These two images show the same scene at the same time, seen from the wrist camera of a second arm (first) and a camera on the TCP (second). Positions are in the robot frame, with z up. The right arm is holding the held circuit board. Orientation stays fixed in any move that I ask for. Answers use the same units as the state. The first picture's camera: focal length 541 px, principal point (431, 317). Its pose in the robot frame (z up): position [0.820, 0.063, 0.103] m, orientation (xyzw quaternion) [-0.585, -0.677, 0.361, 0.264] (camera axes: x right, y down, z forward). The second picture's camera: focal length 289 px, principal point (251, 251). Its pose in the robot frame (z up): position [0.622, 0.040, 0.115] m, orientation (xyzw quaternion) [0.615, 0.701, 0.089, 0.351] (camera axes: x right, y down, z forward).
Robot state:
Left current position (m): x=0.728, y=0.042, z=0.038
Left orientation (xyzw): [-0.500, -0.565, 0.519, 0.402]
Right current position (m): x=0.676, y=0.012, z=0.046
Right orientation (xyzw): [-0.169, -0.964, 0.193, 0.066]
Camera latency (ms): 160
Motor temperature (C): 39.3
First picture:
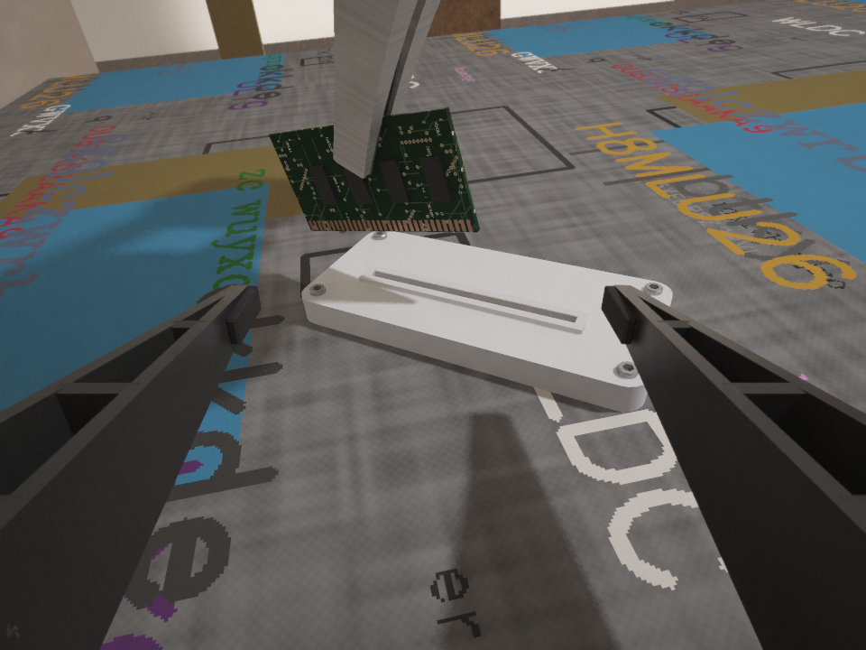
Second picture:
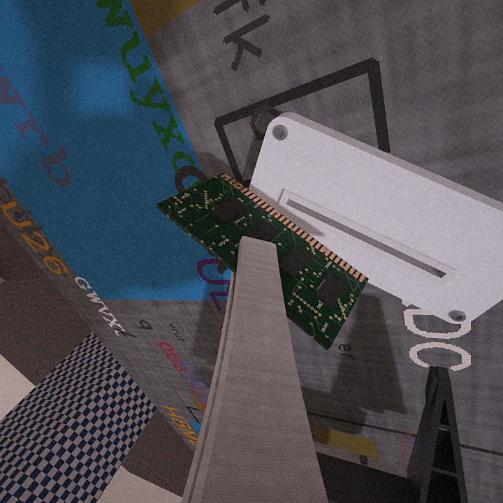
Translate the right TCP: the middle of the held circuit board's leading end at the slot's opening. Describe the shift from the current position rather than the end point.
x=0.010, y=0.025, z=-0.016

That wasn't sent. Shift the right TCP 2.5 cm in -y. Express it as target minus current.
x=0.000, y=-0.025, z=0.000
